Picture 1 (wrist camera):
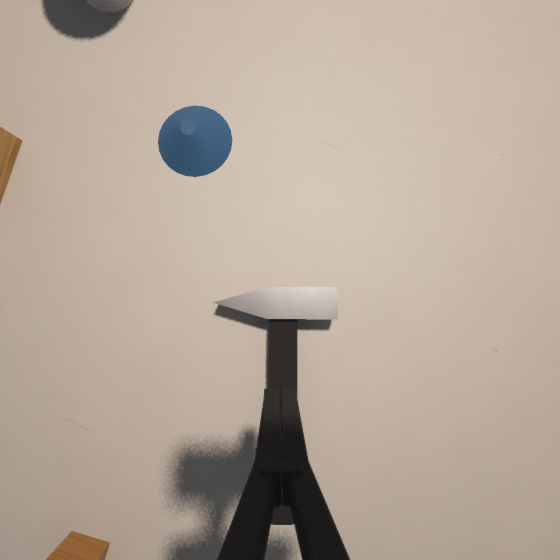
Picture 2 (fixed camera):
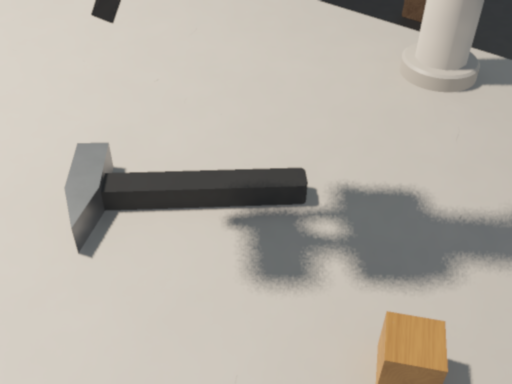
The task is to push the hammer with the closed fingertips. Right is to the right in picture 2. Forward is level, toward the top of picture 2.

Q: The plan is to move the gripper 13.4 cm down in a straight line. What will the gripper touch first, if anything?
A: Nothing
